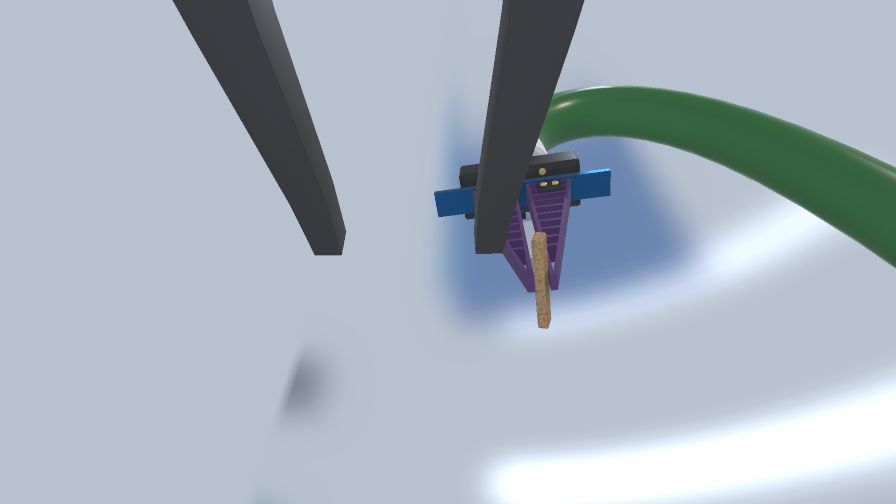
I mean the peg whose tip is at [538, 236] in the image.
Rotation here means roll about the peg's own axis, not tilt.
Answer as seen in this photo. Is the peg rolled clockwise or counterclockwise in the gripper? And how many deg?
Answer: 19.7° clockwise
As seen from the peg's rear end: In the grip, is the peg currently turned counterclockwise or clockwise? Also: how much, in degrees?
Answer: 19.7° counterclockwise
